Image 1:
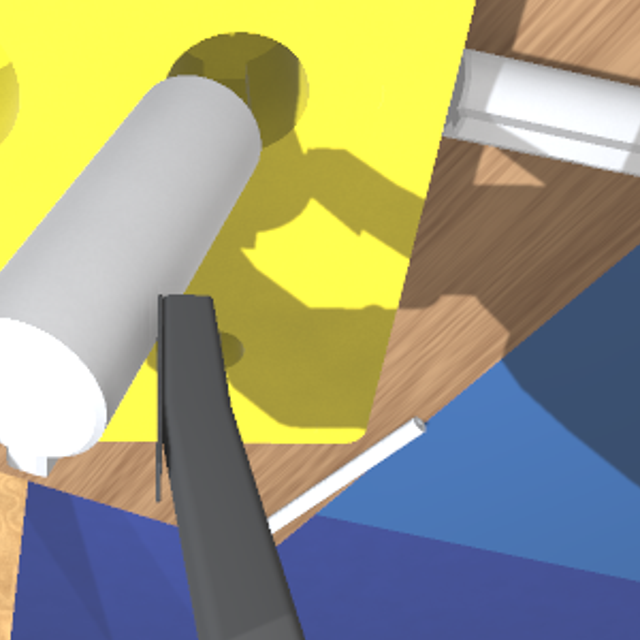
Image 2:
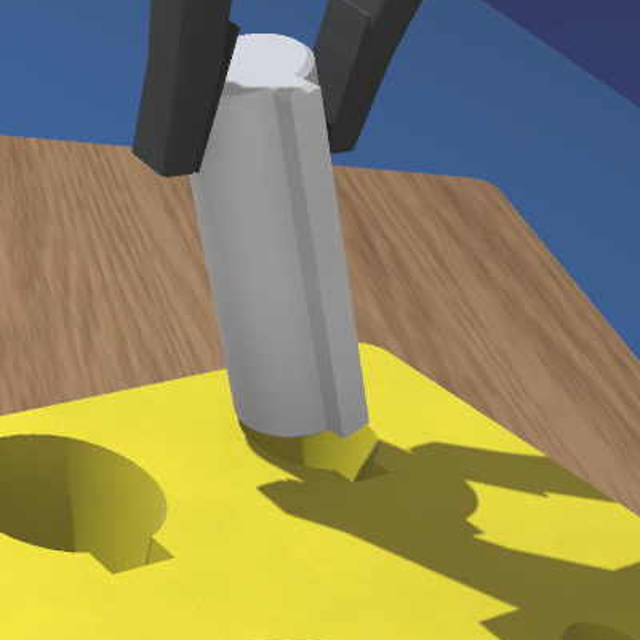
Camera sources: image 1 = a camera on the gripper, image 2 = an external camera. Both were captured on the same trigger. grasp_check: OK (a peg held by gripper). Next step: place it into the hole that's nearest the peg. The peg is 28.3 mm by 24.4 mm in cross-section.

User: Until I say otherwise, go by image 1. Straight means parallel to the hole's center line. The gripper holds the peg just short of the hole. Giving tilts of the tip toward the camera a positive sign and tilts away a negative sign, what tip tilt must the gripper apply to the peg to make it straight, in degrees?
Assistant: +9°

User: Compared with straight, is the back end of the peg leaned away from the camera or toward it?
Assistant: Toward the camera

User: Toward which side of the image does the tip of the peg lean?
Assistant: Right

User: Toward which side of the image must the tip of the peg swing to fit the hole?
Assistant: Left

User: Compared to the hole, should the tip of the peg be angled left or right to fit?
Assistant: Left.

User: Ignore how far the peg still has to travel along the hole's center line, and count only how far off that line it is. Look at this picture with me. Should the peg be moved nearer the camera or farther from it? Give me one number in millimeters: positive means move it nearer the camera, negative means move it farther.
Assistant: +1 mm

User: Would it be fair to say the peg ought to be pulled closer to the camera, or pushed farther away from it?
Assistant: pulled

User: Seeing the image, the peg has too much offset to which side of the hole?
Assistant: The left

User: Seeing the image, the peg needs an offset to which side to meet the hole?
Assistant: The right
